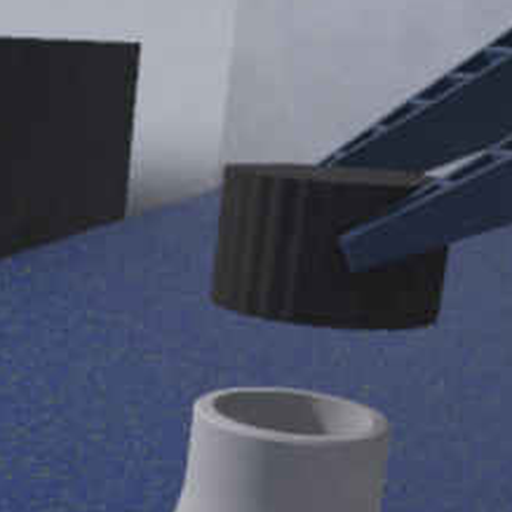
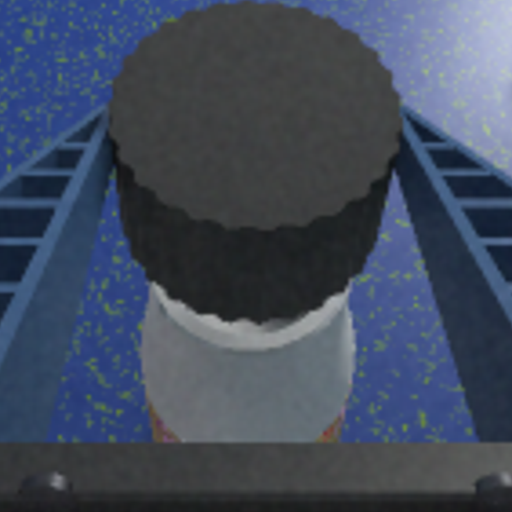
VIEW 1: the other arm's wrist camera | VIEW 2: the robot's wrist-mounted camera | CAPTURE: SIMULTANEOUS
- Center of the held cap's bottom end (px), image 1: (321, 307)
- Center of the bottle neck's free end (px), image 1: (292, 412)
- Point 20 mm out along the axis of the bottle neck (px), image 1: (304, 324)
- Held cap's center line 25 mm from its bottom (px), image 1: (337, 191)
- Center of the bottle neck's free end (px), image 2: (249, 253)
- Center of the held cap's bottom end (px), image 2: (250, 202)
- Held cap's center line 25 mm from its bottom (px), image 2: (254, 116)
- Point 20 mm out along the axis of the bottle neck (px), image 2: (250, 198)
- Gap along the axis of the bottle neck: 23.8 mm
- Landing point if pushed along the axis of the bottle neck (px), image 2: (249, 268)
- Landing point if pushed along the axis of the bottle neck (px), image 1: (306, 412)
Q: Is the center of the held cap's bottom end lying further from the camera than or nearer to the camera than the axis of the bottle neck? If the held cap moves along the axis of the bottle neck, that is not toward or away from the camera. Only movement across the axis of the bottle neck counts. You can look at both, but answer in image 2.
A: Nearer
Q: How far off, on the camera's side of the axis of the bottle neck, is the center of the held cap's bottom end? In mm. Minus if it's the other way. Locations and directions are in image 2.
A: 3.4
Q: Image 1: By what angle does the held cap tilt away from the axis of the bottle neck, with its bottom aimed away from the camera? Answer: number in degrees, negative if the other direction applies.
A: -1
